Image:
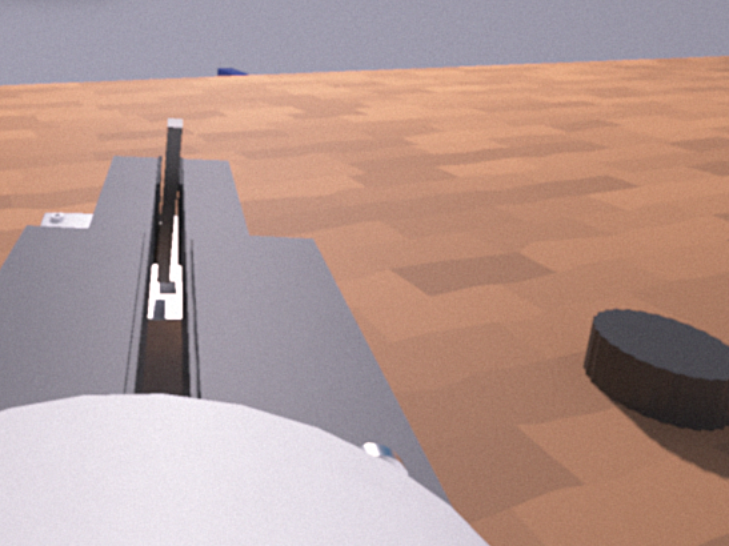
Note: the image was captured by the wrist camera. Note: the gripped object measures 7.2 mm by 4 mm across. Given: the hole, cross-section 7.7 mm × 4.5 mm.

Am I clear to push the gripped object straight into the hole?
No. Tilt the gripped object's tail end 2.1° left and 2.5° to the far side, pivoting on its tip. Turn it 3.6° counterclockwise, as seen from its tail end. Move the gripped object 1.4 mm right and 3.2 mm to the far side. Then slide it straight in.
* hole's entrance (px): (167, 287)
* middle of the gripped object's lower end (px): (163, 276)
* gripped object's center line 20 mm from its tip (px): (168, 212)
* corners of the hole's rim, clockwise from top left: (159, 280), (174, 280), (176, 294), (160, 294)
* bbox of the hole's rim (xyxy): [159, 280, 176, 294]
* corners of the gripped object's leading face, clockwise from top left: (156, 269), (170, 270), (170, 283), (155, 282)
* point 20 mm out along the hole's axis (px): (170, 223)

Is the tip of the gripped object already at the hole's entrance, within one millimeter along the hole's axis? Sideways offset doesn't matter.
no
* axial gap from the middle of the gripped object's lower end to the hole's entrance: 5.2 mm
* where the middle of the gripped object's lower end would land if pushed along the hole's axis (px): (162, 292)
